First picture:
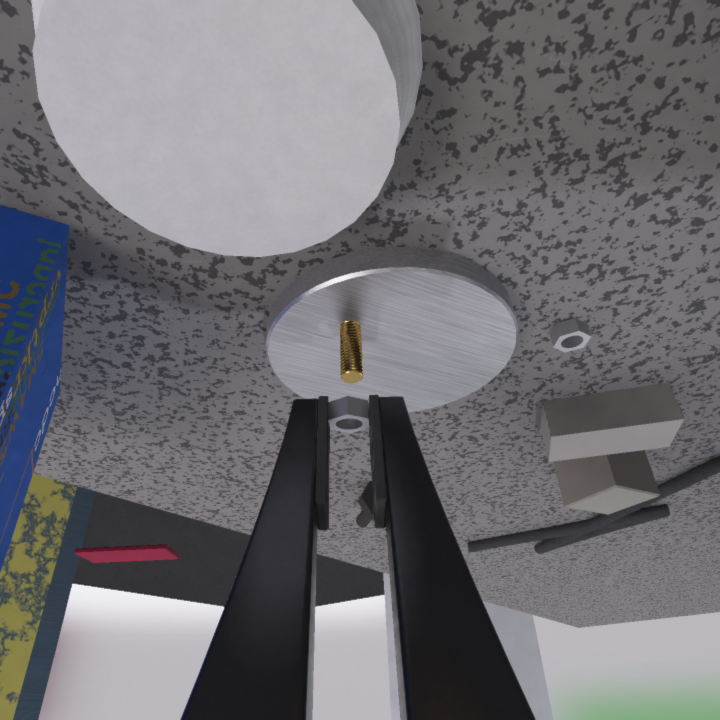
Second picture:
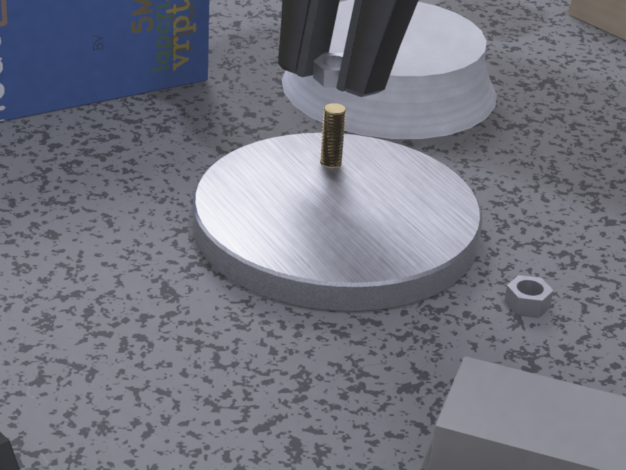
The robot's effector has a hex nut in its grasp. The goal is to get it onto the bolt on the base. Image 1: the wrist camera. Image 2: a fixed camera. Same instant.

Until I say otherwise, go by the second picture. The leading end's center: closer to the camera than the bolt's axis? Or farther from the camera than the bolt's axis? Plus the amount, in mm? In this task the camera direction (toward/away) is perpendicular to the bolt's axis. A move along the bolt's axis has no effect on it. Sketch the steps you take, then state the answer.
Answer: The second picture: leading end at (334, 79), bolt at (335, 108)
The first picture: leading end at (348, 405), bolt at (351, 377)
Let g be the gap along the axis, d the offset away from the second picture's camera, and s the offset to the right in the second picture
s ≈ -0.7 mm
In the second picture it looks 7.4 mm out along the axis: 0.89 g + 0.46 d = 7.4
In the first picture it looks 6.7 mm out along the axis: 0.85 g - 0.46 d - 0.27 s = 6.7
Solving: g = 8.0 mm, d = 0.6 mm
Final answer: 0.6 mm farther
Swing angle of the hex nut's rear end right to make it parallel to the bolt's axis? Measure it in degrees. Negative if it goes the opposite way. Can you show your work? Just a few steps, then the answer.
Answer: Leading end at (334, 79)
10 mm back along its center line: (335, 44)
If it were straight, that would be at (337, 43)
The difference has a component of 1.5 px left
At about 3.94 px/mm, that's 1.5 / 3.94 = 0.4 mm
Its rear end leans asin(0.4 / 10) = 2° that way, so its leading end points right
Final answer: 2
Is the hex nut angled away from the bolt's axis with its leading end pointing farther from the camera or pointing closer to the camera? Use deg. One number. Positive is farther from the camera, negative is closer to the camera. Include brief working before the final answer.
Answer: Leading end at (334, 79)
10 mm back along its center line: (335, 44)
If it were straight, that would be at (337, 43)
The difference has a component of 0.6 px closer to the camera
At about 1.67 px/mm, that's 0.6 / 1.67 = 0.4 mm
Its rear end leans asin(0.4 / 10) = 2° that way, so its leading end points farther from the camera
Final answer: 2
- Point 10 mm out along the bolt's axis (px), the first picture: (352, 412)
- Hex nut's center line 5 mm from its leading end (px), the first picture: (349, 423)
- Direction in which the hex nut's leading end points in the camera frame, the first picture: [-0.02, -0.86, 0.52]
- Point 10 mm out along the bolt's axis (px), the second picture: (337, 73)
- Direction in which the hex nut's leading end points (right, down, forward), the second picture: [-0.02, 0.82, 0.57]
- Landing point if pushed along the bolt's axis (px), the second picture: (332, 106)
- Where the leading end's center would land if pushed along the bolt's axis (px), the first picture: (348, 377)
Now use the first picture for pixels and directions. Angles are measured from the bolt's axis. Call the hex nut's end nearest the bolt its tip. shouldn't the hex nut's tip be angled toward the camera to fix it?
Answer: no
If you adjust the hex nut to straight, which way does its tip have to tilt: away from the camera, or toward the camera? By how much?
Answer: Away from the camera, 3 degrees
